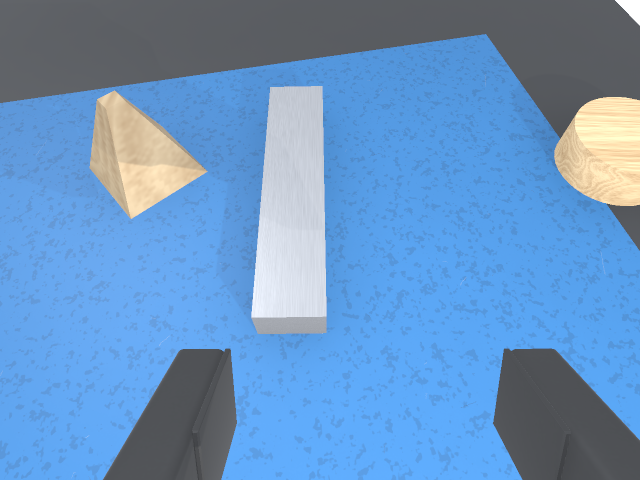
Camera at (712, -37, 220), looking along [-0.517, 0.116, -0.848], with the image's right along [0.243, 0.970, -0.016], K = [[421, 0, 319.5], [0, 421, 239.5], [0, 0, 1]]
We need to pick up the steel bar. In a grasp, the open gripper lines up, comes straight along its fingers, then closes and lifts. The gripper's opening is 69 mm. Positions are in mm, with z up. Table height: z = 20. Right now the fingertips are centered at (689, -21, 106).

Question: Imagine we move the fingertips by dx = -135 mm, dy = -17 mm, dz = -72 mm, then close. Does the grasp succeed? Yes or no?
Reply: No
